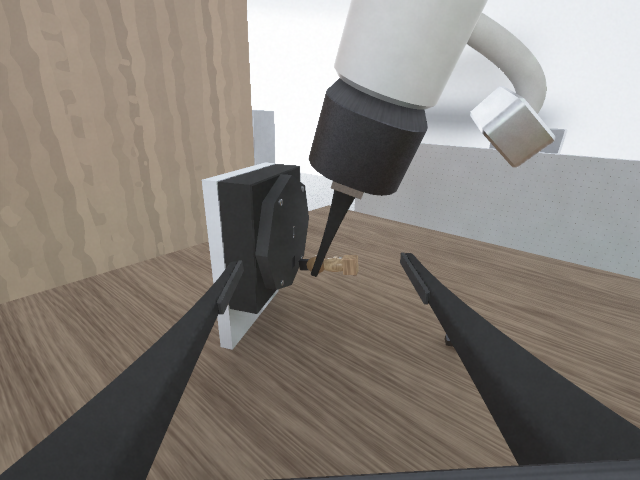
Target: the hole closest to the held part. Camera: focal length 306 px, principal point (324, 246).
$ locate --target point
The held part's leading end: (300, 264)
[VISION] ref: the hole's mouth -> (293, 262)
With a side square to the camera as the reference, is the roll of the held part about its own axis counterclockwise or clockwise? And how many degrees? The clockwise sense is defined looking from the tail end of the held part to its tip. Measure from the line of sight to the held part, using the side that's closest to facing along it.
Unclear from this view: somewhere between 1.0° counterclockwise and 48.0° counterclockwise. A closer look or another angle would help.
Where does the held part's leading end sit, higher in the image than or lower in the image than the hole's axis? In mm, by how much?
1.3 mm lower
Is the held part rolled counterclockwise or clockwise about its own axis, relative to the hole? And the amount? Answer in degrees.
Unclear from this view: somewhere between 15.0° clockwise and 32.0° counterclockwise. I'd look again from closer, or from another side.
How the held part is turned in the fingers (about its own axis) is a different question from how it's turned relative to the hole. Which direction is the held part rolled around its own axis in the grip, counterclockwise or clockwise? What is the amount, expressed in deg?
Can't tell exactly from this view: probably between 51.0° clockwise and 4.0° clockwise. A closer look or another angle would help.
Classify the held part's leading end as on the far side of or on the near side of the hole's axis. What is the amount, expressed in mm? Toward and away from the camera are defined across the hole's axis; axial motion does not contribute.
Unclear from this view: somewhere between 7.0 mm to the near side and 6.0 mm to the far side. A closer look or another angle would help.
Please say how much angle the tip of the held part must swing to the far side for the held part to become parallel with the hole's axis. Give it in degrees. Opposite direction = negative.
-3.4
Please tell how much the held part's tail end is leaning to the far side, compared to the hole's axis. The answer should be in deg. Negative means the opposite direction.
-3.4
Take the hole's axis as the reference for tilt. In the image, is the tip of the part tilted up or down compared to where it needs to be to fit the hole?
down
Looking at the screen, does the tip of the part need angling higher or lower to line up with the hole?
Higher
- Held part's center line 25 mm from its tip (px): (326, 264)
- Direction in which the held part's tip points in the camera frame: [-0.96, 0.01, 0.26]
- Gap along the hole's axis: 5.3 mm
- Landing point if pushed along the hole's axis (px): (294, 263)
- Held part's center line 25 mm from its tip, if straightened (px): (326, 268)
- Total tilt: 8.4°
